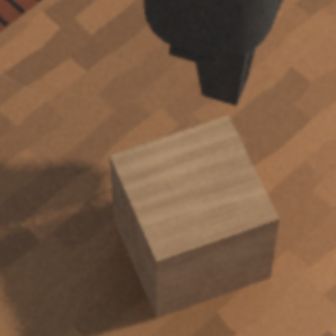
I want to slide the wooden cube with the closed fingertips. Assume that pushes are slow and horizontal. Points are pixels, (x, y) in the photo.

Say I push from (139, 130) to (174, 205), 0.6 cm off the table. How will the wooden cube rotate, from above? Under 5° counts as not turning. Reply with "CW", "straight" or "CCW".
straight
